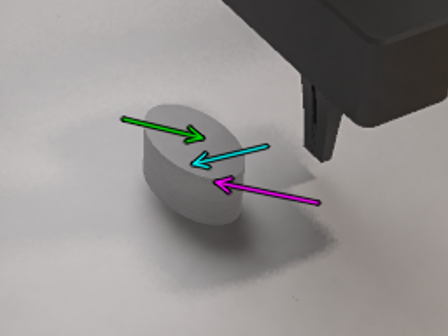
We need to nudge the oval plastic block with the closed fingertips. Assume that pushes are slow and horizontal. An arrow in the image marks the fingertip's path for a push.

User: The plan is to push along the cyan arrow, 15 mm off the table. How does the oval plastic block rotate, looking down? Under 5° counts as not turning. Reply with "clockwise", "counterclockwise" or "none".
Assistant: none

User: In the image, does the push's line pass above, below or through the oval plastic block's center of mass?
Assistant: Through it

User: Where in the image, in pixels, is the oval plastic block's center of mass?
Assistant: (192, 163)

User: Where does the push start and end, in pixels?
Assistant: From (267, 146) to (193, 163)
